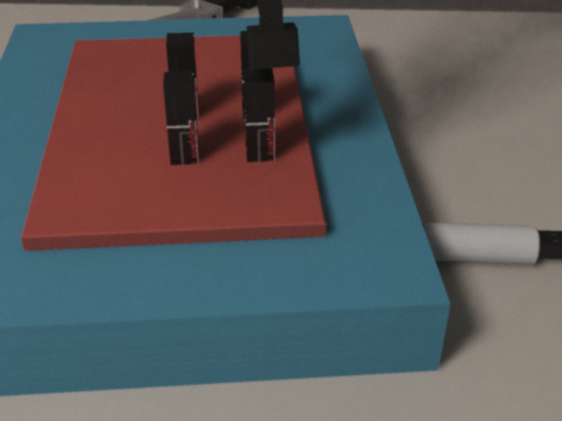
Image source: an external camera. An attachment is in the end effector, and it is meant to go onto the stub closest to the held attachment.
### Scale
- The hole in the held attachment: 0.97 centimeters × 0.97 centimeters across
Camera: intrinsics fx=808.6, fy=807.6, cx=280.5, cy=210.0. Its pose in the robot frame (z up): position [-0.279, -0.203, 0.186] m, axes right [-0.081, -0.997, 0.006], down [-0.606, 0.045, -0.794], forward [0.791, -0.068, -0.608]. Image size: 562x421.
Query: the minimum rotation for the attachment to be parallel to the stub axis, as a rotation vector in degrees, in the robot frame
[3, -16, 0]
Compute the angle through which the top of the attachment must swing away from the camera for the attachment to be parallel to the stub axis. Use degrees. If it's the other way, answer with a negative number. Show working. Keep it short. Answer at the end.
If it were straight, the attachment would be seen about 63° from end-on
It's seen about 79° from end-on
Its top leans 79 - 63 = 16° farther from the camera, so its bottom points closer to the camera
Final answer: -16
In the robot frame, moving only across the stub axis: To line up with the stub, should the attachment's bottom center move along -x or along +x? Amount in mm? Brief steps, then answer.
Move right ≈ -4.8 mm, along [-0.06, -1.00, 0.00]
Move farther from the camera ≈ 0.0 mm, along [1.00, -0.06, 0.00]
x: -4.8 × -0.06 + 0.0 × 1.0 = 0.3 mm
Final answer: 0.3 mm +x
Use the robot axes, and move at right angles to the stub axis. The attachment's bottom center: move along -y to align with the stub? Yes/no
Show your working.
Move right ≈ -4.8 mm, along [-0.06, -1.00, 0.00]
Move farther from the camera ≈ 0.0 mm, along [1.00, -0.06, 0.00]
y: -4.8 × -1.0 + 0.0 × -0.06 = 4.8 mm
Final answer: No
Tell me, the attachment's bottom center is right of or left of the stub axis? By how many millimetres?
4.8 mm right
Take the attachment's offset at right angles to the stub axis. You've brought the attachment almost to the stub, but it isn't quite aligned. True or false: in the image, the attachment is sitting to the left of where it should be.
False
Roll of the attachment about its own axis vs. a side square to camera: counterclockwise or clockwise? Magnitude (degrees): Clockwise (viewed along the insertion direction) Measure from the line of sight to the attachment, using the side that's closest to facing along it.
3 degrees counterclockwise
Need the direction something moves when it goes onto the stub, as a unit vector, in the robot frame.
[0.00, 0.00, -1.00]
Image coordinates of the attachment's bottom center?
[274, 63]
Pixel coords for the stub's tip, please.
[259, 75]
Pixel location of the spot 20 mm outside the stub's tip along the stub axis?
[258, 16]
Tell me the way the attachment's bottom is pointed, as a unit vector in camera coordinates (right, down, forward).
[0.07, 0.93, 0.37]
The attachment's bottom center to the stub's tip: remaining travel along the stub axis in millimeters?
4.4 mm
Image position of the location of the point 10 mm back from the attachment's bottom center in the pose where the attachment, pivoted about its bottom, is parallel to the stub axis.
[274, 33]
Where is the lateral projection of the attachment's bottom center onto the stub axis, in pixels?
[258, 63]
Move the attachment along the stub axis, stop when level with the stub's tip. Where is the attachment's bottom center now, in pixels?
[274, 75]
